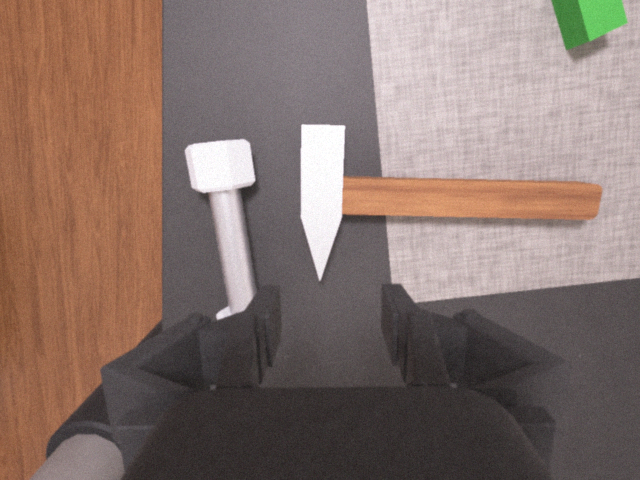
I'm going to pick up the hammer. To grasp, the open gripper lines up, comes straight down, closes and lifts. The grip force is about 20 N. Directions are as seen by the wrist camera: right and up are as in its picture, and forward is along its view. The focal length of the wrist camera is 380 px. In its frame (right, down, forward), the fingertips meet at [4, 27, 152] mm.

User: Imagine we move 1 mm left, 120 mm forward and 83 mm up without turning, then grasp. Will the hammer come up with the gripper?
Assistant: No
